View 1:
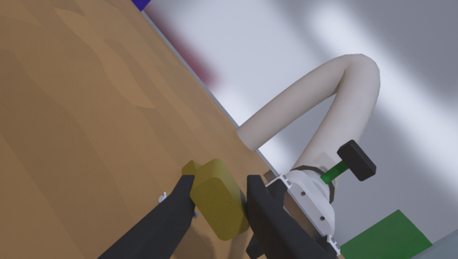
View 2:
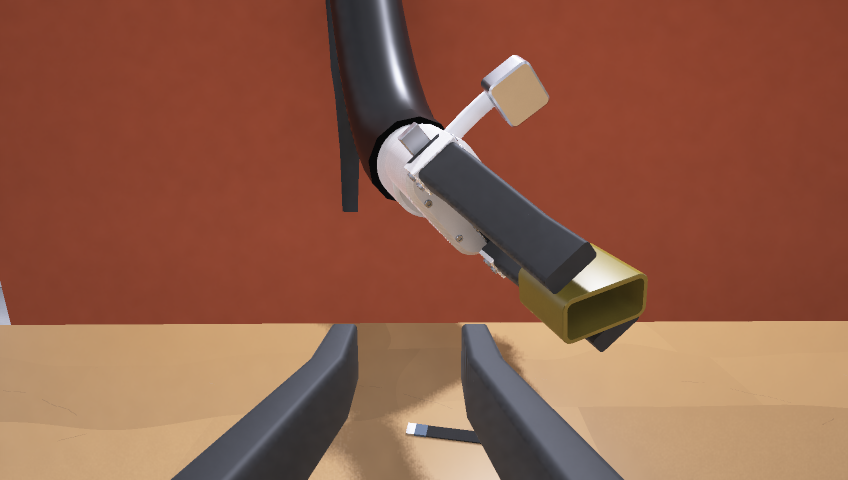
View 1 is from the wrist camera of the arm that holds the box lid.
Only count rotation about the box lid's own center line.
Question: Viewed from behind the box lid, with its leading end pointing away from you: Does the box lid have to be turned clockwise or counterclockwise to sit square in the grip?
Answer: clockwise

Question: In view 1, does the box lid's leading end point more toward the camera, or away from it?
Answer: away

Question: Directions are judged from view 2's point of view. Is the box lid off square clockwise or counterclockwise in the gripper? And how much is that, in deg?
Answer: 31° clockwise
